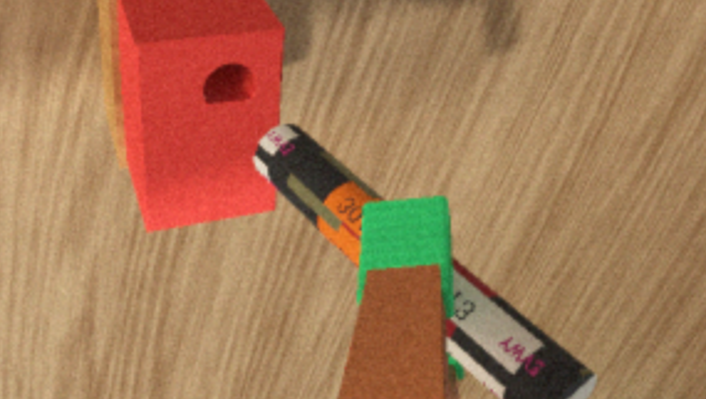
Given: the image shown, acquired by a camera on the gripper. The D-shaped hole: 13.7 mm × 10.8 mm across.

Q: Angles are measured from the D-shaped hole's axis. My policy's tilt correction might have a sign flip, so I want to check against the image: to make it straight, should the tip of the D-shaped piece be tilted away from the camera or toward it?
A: The tip should be tilted away from the camera.

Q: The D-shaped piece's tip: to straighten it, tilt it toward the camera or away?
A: Away, by 5°.

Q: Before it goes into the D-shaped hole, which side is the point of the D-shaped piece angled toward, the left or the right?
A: It's angled toward the left.
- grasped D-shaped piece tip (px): (280, 150)

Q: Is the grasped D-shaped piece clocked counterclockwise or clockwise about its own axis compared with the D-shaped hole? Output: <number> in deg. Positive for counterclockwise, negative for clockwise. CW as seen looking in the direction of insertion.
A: +17

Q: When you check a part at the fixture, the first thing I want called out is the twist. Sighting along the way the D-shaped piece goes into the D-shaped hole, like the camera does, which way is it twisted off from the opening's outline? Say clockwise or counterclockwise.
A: counterclockwise
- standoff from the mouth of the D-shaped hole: 2.92 cm
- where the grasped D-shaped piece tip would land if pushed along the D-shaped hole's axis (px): (244, 85)
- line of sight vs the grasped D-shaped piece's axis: 46°
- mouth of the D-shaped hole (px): (230, 88)

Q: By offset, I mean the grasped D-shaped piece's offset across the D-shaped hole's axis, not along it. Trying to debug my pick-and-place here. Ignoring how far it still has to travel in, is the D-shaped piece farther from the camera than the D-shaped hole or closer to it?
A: Farther

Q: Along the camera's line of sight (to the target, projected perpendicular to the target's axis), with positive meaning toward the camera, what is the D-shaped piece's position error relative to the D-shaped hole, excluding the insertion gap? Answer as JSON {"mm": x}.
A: {"mm": -1.4}
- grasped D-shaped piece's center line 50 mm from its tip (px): (427, 283)
